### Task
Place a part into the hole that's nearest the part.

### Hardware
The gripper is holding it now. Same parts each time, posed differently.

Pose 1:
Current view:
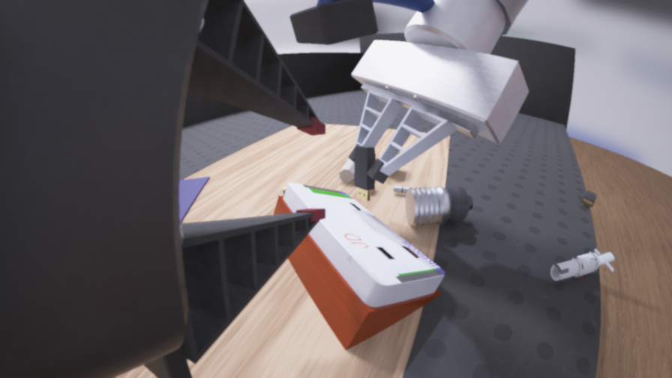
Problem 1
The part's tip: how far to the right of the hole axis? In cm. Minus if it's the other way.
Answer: 0.41
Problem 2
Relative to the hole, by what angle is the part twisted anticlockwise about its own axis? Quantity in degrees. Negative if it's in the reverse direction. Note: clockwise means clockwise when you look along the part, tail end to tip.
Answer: -0.8
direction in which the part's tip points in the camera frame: [0.01, 0.97, 0.24]
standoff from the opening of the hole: 0.96 cm

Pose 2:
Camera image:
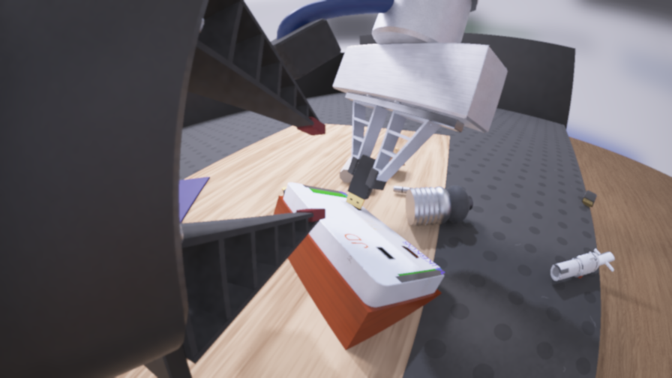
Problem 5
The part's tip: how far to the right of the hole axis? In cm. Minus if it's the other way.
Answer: -0.19
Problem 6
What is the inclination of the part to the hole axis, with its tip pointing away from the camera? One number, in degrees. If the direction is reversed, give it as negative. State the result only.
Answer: -0.3
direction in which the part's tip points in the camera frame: [-0.34, 0.91, 0.23]
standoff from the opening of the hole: 0.02 cm
